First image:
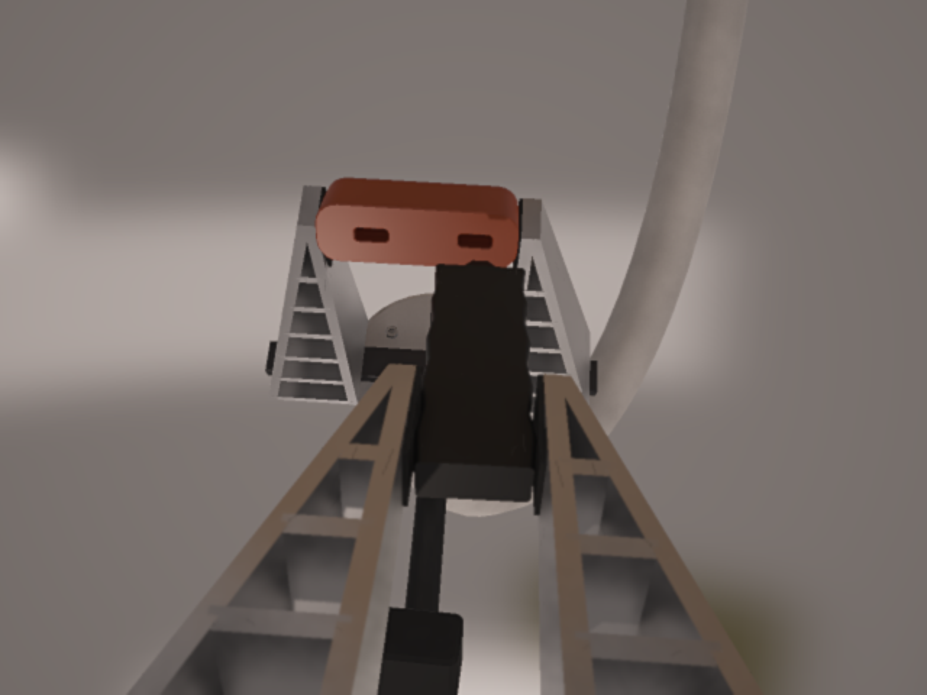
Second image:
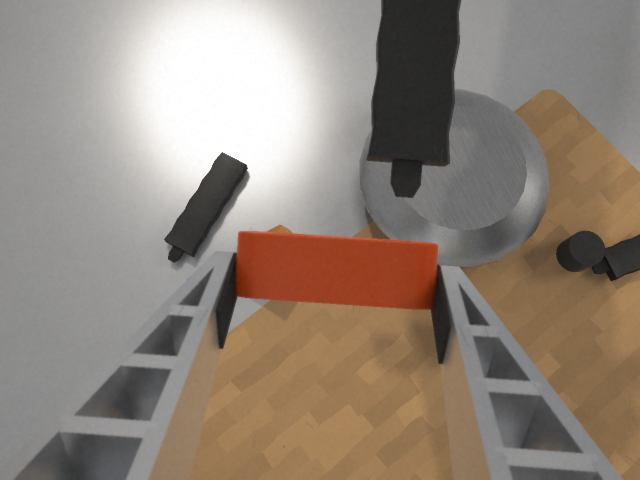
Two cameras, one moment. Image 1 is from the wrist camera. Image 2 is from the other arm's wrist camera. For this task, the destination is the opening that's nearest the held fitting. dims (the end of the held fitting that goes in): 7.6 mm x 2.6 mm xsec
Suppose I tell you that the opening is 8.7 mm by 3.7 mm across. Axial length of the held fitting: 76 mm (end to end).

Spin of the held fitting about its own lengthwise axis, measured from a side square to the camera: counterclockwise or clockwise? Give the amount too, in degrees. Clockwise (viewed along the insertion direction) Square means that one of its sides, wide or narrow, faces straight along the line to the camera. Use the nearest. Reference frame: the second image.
counterclockwise, 6°
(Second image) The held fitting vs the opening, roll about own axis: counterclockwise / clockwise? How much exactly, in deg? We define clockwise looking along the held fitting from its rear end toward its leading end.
0°
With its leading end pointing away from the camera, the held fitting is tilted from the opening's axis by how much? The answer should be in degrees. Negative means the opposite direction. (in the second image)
-2
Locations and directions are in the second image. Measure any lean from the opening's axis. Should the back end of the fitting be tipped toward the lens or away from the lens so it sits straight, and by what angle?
Toward the lens, 2°
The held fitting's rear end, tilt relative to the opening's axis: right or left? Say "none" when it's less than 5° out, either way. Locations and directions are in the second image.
none
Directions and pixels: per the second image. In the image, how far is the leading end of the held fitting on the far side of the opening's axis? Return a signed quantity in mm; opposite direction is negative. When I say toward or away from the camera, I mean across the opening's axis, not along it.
0.3
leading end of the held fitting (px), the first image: [480, 263]
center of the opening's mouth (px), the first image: [474, 241]
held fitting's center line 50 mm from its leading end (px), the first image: [476, 386]
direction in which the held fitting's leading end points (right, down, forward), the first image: [0.03, -0.54, 0.84]
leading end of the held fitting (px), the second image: [404, 197]
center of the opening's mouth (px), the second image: [394, 240]
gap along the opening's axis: 11.2 mm
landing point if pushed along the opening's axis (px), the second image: [401, 241]
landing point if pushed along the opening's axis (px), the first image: [481, 241]
